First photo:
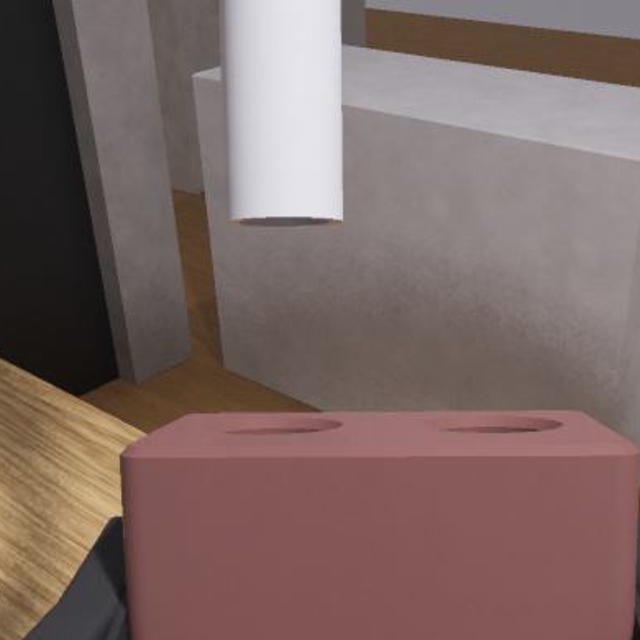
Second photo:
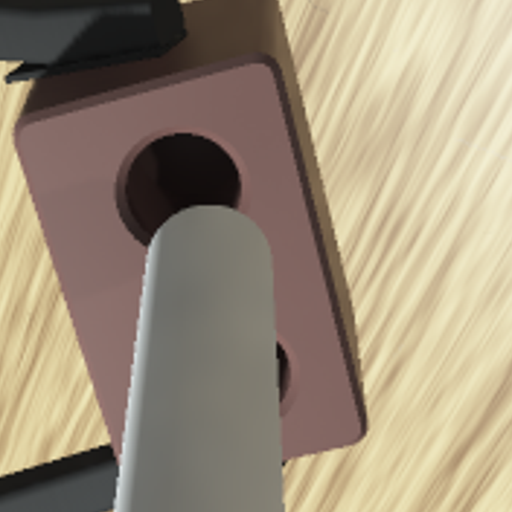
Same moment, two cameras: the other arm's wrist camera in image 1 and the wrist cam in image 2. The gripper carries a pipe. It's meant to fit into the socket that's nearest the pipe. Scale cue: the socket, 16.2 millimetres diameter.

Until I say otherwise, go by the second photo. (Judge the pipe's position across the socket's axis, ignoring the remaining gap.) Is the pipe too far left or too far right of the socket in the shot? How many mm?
Right, 4.3 mm
